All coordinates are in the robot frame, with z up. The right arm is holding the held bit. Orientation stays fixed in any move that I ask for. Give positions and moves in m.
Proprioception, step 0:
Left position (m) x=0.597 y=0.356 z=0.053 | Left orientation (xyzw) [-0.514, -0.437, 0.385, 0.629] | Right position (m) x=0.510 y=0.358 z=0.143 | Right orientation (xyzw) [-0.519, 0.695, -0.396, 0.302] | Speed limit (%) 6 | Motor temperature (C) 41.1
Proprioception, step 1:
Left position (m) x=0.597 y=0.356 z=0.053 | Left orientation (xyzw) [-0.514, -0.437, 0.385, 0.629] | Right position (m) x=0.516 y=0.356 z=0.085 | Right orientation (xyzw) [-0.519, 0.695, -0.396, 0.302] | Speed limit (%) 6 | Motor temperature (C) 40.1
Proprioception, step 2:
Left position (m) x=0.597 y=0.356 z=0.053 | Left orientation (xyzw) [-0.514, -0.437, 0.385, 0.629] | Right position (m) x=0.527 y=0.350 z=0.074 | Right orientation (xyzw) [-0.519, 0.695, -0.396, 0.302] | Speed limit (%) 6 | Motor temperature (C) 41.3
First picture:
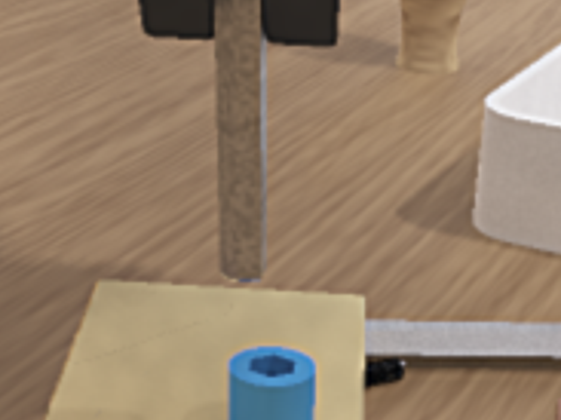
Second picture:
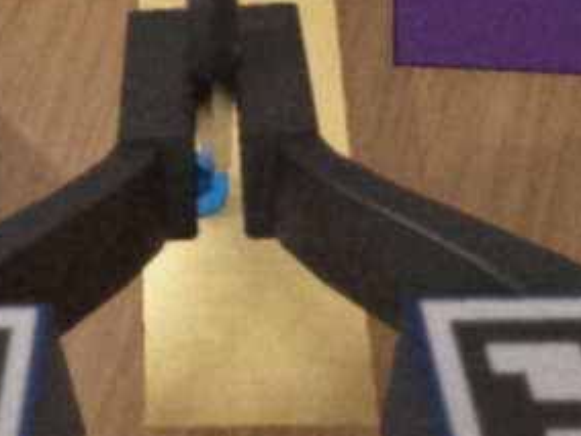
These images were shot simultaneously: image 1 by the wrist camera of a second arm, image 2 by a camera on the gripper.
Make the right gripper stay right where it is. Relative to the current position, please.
x=0.000 y=0.000 z=0.000
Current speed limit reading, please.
6%
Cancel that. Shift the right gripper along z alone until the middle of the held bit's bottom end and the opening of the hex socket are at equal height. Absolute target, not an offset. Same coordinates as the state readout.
x=0.527 y=0.350 z=0.063
